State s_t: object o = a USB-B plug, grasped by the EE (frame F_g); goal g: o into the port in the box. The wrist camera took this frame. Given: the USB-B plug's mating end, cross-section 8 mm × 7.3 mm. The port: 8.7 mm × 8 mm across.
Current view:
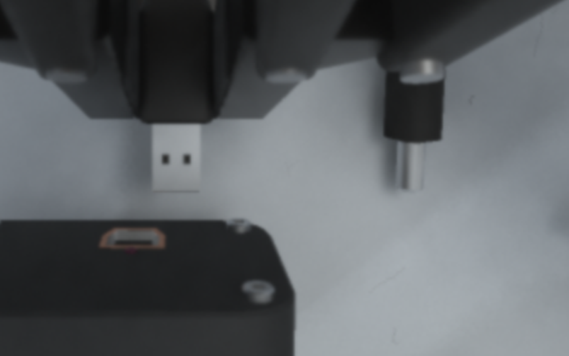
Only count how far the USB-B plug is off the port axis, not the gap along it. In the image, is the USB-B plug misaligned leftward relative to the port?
No
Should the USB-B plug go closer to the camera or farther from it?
Closer
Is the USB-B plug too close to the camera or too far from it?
Too far
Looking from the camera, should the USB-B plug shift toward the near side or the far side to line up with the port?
Near side
